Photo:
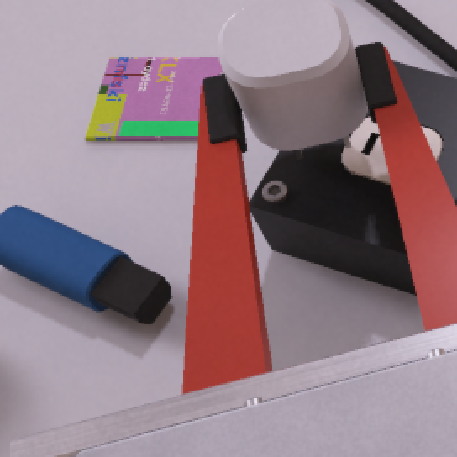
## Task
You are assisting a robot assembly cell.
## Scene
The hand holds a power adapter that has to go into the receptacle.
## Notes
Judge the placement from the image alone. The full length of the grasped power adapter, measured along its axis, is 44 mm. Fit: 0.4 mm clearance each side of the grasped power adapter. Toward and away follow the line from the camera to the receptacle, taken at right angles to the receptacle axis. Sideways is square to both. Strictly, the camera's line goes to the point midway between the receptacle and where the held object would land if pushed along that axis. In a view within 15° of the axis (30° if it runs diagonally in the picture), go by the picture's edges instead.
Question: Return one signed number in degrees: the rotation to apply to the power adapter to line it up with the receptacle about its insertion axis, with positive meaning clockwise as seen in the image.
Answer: 35

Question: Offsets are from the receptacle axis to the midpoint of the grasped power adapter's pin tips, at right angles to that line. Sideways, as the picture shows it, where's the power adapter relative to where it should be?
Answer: Too far left

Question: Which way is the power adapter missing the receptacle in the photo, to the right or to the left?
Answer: It's missing it to the left.
